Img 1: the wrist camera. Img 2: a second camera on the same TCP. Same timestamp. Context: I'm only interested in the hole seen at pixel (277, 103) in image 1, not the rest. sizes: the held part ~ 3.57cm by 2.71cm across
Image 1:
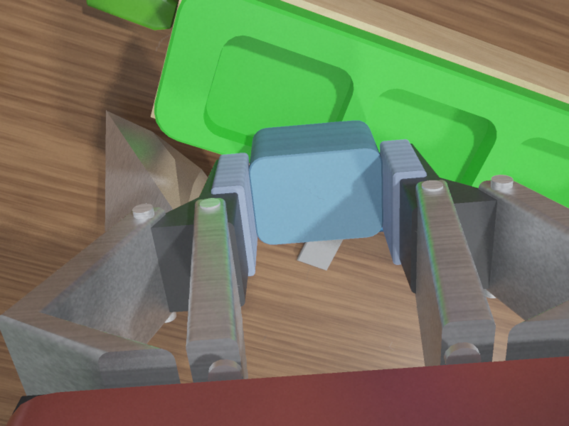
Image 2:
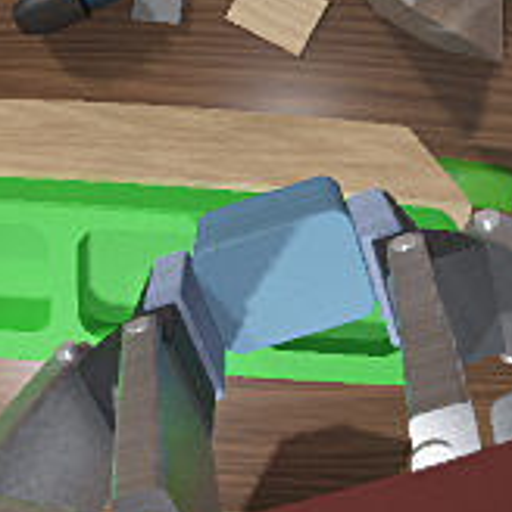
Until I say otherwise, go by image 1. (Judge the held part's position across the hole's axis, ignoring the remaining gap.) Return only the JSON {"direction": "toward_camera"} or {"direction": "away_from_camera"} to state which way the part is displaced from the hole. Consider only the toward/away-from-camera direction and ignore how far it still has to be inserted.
{"direction": "away_from_camera"}
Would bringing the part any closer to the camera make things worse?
No
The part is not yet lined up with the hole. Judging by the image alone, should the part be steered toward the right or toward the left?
Toward the left
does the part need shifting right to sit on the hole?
no
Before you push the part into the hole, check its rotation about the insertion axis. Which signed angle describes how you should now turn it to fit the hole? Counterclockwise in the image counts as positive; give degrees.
-24°
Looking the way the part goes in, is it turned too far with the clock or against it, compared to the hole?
Against it
